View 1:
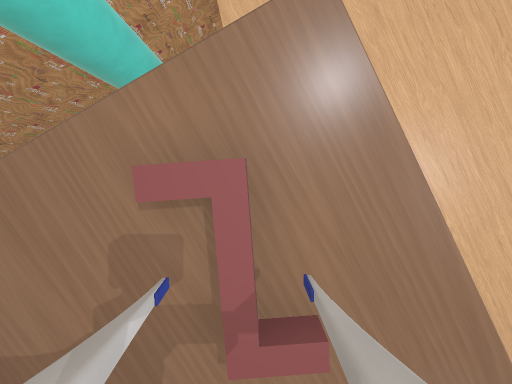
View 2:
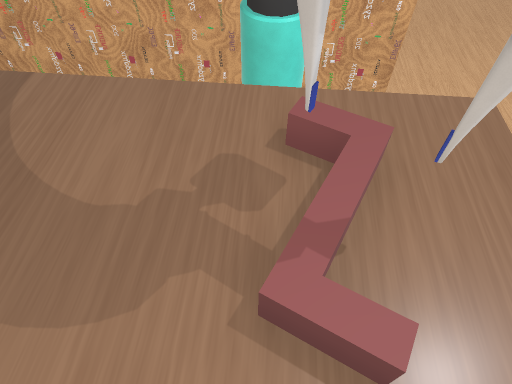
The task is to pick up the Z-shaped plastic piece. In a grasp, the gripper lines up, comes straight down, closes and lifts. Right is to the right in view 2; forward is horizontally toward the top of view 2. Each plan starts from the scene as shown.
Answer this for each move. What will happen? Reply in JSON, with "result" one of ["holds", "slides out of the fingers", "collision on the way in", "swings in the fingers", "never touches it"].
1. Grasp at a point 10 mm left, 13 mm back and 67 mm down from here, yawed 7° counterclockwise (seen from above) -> {"result": "holds"}
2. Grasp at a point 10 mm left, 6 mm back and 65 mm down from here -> {"result": "holds"}
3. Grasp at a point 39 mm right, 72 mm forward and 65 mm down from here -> {"result": "never touches it"}
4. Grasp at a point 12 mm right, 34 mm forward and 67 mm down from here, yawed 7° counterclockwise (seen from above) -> {"result": "holds"}
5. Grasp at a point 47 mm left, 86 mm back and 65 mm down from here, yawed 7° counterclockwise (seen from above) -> {"result": "collision on the way in"}
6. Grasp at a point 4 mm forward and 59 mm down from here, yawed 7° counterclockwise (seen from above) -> {"result": "holds"}
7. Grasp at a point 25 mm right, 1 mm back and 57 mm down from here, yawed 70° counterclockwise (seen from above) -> {"result": "collision on the way in"}
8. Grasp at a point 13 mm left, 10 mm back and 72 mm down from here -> {"result": "holds"}
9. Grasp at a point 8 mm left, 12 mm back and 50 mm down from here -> {"result": "holds"}
